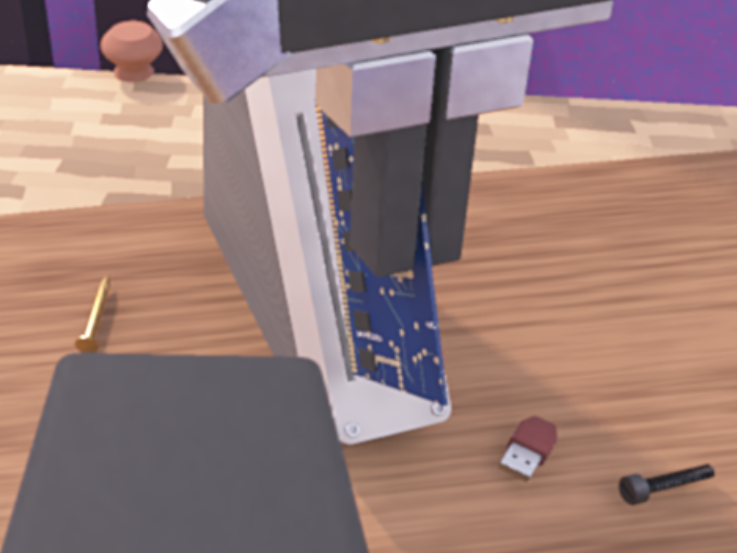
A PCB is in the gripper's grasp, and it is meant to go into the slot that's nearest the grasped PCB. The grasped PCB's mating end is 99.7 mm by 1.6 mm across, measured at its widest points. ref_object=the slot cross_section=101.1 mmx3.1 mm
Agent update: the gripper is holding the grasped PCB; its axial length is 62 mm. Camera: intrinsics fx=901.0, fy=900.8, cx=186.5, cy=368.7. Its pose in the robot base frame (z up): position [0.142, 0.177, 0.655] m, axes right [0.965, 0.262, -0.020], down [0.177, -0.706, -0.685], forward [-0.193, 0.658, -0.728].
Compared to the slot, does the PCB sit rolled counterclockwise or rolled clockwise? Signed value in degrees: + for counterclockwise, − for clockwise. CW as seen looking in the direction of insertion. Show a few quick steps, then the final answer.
Across its leading end, its midline runs from [317, 106] to [353, 367]
Matched to the slot, that would run from [316, 106] to [353, 367]
So it's rolled about 0°
Answer: 0
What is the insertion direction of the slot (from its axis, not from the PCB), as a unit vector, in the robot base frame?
[-0.38, 0.62, -0.68]
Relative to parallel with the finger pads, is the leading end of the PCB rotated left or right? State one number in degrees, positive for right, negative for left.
-5
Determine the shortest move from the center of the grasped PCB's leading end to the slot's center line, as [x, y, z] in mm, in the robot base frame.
[0.8, -1.1, -1.5]
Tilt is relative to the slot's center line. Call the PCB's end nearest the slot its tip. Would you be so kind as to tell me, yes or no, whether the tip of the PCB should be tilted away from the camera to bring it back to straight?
Yes
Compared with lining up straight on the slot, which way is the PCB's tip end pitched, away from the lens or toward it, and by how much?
Toward the lens, 3°
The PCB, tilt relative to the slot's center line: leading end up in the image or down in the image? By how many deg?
8 deg up
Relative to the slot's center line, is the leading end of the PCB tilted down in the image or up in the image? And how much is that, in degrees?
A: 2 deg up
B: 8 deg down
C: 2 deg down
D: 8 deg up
D
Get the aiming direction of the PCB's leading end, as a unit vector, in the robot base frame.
[-0.48, 0.66, -0.58]
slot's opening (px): [326, 248]
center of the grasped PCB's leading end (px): [335, 240]
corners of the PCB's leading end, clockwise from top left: [315, 106], [319, 105], [355, 366], [351, 367]
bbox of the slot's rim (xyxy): [296, 116, 355, 378]
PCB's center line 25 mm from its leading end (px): [368, 241]
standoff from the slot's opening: 11.6 mm
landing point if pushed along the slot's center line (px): [324, 243]
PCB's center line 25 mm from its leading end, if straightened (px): [362, 233]
